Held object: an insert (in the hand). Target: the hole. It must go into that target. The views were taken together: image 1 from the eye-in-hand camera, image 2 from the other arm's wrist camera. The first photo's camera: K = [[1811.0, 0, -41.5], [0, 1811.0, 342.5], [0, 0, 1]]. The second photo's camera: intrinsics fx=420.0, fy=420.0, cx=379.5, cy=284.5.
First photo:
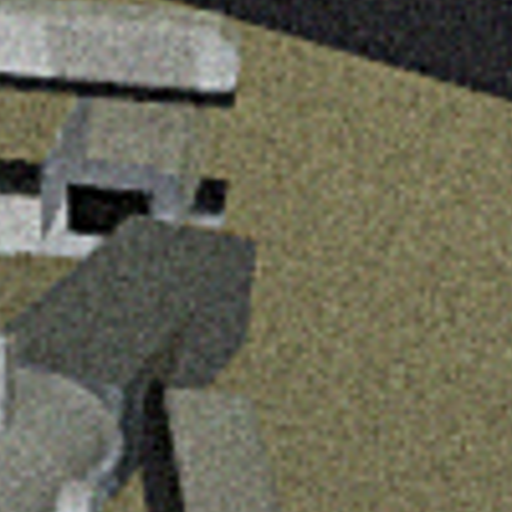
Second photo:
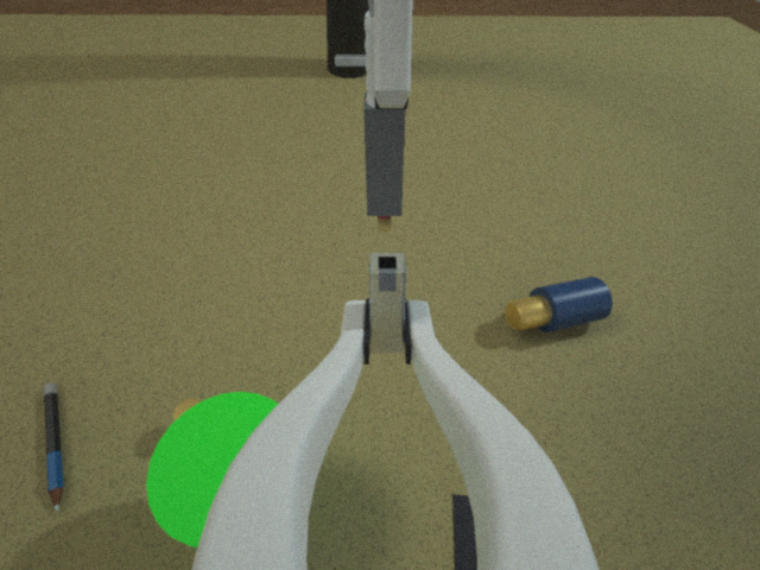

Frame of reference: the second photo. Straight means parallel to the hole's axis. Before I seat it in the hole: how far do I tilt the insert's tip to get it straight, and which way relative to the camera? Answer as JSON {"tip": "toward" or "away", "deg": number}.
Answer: {"tip": "toward", "deg": 14}
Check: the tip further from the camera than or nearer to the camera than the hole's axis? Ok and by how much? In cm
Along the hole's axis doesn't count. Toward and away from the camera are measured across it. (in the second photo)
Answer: Further, 1.0 cm
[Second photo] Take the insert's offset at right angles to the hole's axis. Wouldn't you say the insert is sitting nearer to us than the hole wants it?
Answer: No
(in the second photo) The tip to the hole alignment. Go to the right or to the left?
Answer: Right
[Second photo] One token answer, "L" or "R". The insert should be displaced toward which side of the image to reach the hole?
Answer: R
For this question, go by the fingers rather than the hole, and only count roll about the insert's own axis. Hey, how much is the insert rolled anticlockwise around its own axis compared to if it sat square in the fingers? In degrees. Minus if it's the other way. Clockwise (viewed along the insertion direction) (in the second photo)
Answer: 0
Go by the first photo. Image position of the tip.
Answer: [219, 247]
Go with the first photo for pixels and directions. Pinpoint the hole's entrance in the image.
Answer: [108, 212]
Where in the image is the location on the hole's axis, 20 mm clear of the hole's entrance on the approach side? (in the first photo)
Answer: [63, 320]
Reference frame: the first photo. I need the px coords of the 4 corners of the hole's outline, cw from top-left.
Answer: [69, 184], [150, 193], [147, 240], [67, 231]
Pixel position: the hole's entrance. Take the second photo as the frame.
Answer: [387, 262]
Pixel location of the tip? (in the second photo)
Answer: [384, 225]
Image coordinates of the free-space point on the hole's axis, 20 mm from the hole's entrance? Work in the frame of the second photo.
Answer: [388, 181]
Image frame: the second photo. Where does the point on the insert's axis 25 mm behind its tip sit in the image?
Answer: [384, 130]
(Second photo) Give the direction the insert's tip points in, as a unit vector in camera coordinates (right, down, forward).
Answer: [0.01, 0.72, 0.69]
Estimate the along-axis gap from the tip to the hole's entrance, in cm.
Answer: 0.6 cm
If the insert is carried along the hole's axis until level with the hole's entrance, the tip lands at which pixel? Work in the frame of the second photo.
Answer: [384, 246]
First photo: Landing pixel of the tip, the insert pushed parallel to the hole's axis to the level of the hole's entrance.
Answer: [227, 218]
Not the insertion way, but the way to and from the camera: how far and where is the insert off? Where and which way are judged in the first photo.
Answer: 3 mm too close to the camera
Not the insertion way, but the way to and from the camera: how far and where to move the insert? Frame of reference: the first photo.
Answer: 3 mm farther from the camera
